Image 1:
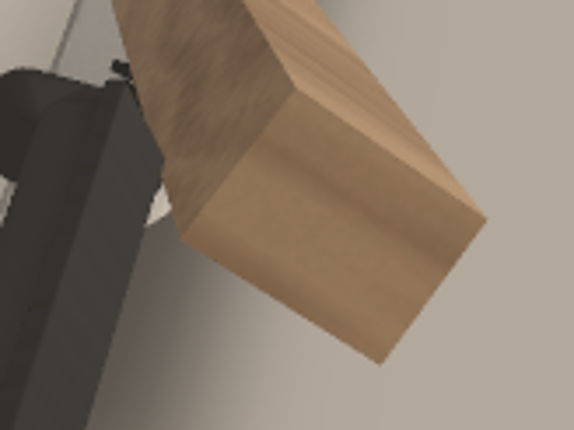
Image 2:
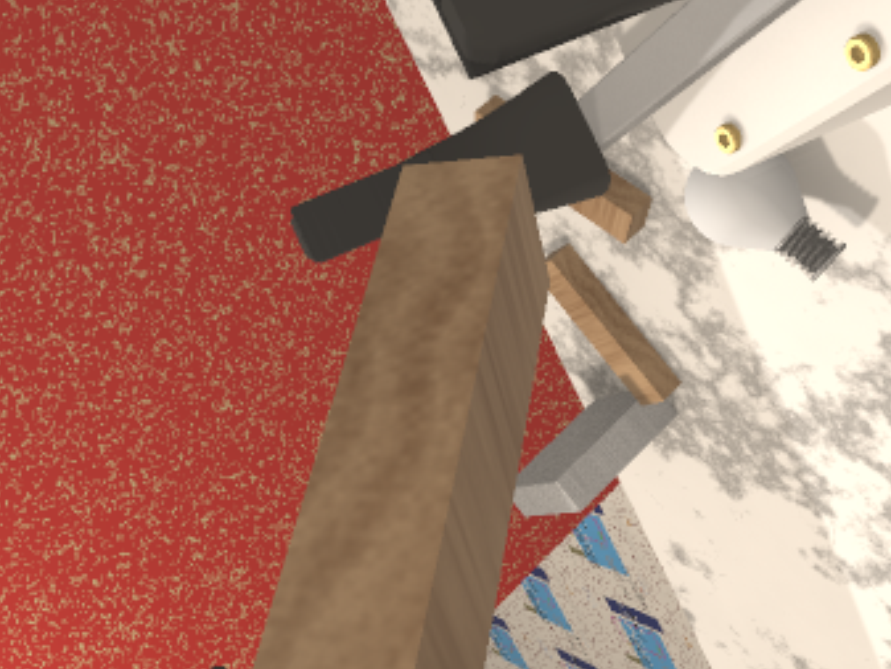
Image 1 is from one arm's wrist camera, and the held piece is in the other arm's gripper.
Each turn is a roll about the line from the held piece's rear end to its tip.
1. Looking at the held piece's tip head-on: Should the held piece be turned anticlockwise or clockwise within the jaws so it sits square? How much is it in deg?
17° anticlockwise
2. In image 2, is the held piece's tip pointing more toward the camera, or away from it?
away
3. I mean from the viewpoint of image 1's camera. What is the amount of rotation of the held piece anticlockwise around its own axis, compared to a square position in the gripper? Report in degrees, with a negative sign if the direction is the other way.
-17
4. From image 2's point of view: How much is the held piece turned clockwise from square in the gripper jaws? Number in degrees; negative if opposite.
-17
